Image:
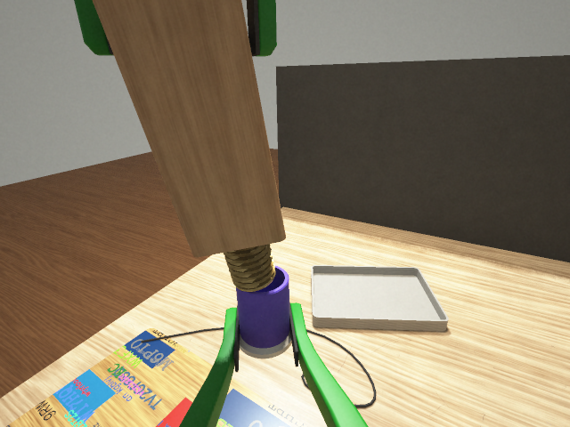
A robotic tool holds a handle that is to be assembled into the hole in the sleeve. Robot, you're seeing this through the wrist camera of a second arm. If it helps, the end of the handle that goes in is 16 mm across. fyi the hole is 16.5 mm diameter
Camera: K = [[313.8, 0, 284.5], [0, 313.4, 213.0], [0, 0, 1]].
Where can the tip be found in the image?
(254, 276)
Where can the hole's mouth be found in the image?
(262, 277)
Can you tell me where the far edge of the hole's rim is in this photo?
(261, 265)
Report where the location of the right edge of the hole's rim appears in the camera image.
(284, 276)
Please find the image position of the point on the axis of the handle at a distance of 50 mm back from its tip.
(218, 143)
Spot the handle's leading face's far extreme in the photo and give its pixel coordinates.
(253, 263)
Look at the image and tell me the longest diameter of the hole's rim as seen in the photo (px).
45 px
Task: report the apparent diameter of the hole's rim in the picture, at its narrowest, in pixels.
26 px
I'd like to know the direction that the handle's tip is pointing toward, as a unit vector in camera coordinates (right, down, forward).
[0.15, 0.84, 0.52]
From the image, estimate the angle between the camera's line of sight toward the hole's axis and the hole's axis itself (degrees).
55°
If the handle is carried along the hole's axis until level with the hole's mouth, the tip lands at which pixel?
(254, 280)
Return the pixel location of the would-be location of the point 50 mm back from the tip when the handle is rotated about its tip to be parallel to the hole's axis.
(245, 134)
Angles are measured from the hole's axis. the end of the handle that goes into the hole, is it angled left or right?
right
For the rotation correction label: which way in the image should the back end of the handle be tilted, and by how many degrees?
Right, 9°
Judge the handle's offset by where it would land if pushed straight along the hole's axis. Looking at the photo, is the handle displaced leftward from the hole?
Yes
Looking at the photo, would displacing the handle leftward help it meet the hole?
No
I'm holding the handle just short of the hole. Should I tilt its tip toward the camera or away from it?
Toward the camera.
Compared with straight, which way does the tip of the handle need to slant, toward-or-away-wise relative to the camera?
Toward the camera
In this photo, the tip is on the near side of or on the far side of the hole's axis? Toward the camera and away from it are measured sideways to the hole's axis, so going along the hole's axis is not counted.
Near side
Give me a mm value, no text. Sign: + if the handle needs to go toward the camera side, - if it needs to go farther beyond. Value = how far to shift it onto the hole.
-1.1
